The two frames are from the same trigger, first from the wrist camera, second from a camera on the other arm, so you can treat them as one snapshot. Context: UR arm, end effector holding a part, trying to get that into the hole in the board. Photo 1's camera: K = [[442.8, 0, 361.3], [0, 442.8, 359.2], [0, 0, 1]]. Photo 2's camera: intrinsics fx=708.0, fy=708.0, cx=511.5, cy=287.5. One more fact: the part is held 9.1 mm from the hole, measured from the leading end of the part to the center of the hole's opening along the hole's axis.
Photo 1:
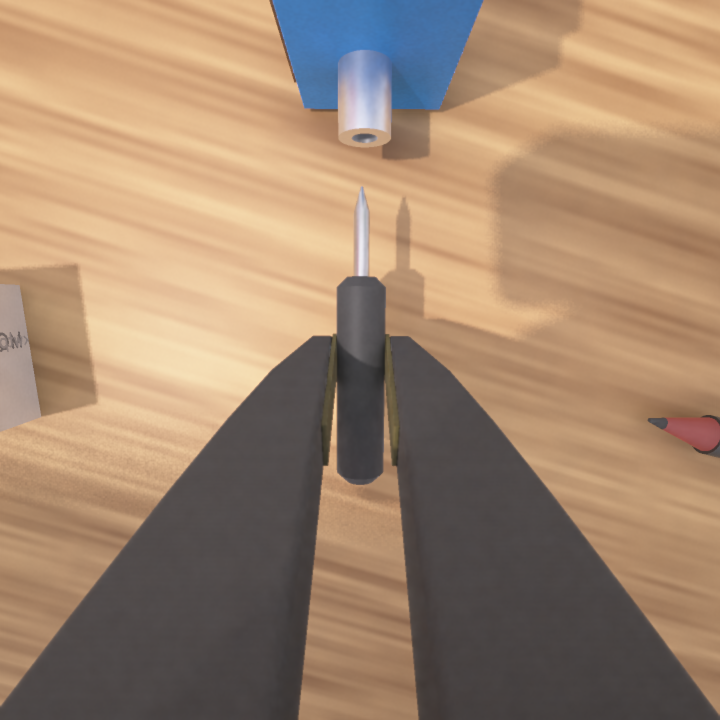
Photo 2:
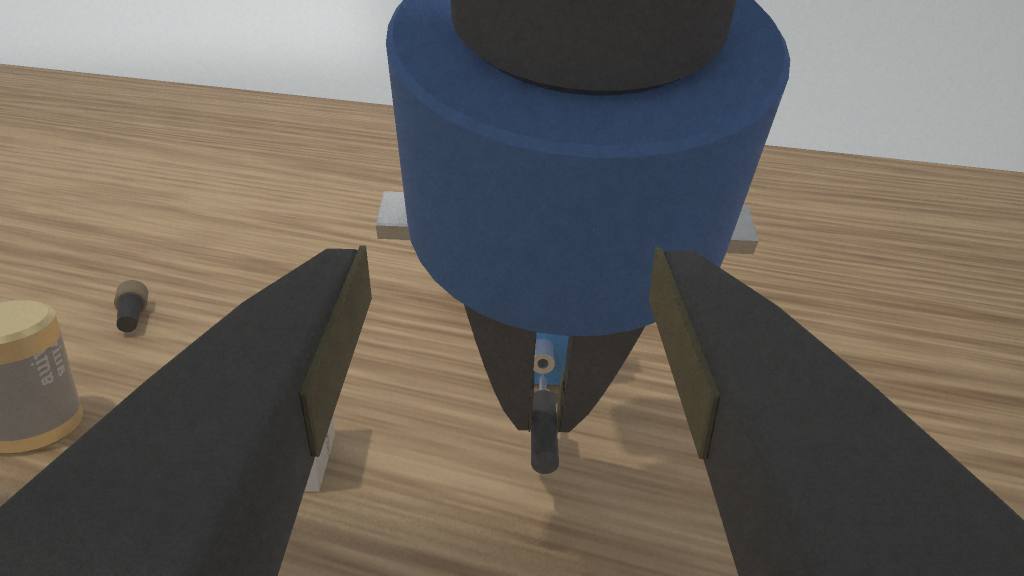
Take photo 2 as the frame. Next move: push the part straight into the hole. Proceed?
Yes. It's lined up and straight, so slide it straight in.
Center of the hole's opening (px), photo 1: [364, 138]
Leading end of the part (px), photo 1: [362, 186]
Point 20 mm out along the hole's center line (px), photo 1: [364, 244]
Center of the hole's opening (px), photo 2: [543, 363]
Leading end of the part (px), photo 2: [542, 374]
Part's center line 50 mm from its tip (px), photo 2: [544, 449]
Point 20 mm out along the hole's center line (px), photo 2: [543, 389]
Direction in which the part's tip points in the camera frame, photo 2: [0.02, -0.43, 0.90]
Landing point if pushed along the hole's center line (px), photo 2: [541, 362]
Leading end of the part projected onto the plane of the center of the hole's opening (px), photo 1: [362, 137]

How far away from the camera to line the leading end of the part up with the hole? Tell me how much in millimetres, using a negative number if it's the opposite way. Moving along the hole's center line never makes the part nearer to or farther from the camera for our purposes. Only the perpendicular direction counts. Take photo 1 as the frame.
+1
